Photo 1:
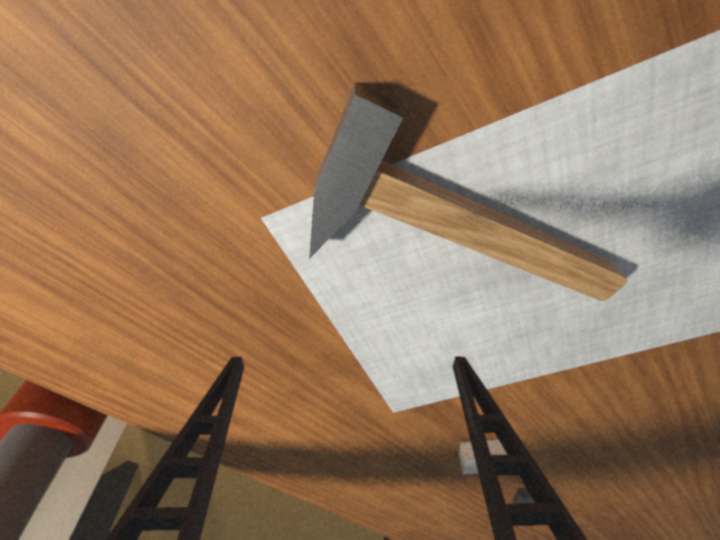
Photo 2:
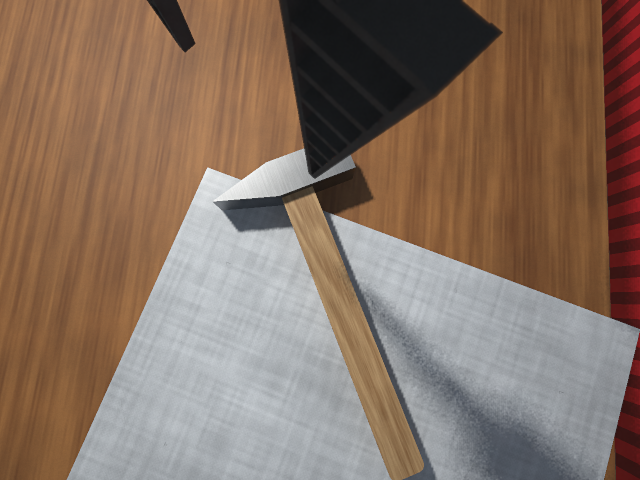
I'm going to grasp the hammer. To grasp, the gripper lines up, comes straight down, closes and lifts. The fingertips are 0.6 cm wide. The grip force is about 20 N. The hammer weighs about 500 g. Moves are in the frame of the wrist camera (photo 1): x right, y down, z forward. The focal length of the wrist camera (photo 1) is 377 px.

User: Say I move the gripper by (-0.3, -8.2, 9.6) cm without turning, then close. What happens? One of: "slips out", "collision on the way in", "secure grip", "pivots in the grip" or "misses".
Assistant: collision on the way in

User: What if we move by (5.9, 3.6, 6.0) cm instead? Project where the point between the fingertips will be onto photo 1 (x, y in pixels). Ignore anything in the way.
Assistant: (468, 403)

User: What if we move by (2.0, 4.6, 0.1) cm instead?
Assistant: (407, 491)
